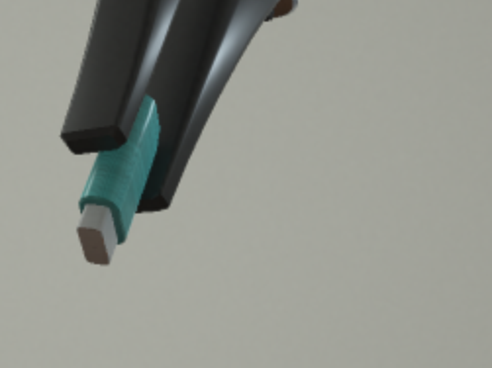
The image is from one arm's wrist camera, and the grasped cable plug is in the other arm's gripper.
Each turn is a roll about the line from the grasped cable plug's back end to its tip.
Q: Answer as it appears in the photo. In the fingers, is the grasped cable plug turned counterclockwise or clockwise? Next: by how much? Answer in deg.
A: 18.1 degrees clockwise
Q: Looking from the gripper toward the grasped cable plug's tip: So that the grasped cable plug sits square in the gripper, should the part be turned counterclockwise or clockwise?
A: clockwise
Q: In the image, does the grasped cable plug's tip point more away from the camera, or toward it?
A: toward
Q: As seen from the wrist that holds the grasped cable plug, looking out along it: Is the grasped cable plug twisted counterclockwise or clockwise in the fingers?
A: counterclockwise
